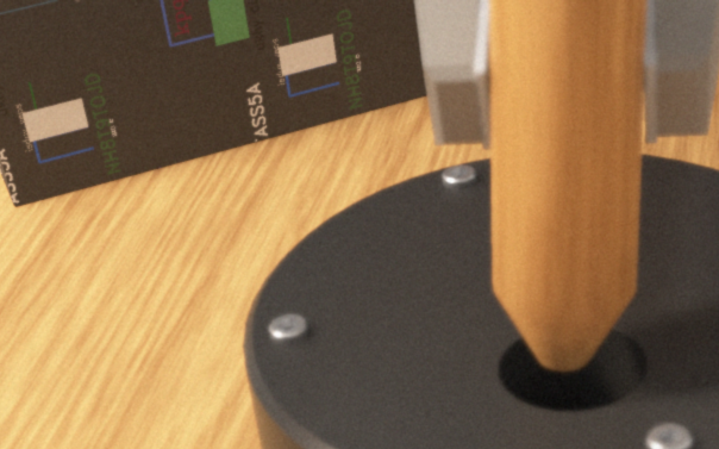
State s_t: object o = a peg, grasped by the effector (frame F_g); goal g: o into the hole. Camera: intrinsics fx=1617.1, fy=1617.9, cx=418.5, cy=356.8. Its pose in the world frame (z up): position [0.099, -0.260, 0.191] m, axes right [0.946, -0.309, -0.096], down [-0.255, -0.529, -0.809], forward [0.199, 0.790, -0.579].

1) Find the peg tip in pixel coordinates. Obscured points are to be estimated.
(563,357)
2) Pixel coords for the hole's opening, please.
(572,366)
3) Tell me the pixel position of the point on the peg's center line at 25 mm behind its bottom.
(565,204)
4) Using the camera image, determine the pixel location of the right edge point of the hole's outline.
(647,362)
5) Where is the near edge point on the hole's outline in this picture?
(575,411)
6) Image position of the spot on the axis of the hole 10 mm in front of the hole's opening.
(569,310)
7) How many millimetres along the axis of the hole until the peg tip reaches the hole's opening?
2.7 mm
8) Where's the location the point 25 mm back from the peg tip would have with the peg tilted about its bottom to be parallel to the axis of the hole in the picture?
(555,211)
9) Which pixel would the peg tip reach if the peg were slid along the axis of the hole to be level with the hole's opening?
(564,372)
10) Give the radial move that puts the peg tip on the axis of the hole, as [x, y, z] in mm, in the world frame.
[1.6, 0.9, 0.0]
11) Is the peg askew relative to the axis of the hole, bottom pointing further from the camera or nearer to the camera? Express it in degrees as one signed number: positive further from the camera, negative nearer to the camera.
-4
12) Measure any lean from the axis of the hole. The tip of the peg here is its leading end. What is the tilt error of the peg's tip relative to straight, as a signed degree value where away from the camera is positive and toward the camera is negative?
-4°
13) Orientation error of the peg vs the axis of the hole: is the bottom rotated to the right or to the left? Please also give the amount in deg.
left, 3°
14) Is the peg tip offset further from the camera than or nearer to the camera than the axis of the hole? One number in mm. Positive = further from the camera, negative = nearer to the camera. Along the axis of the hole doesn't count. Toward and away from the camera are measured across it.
-1.4
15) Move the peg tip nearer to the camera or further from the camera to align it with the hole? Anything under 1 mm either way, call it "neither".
further
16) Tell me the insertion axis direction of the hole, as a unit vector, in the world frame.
[0.00, 0.00, -1.00]
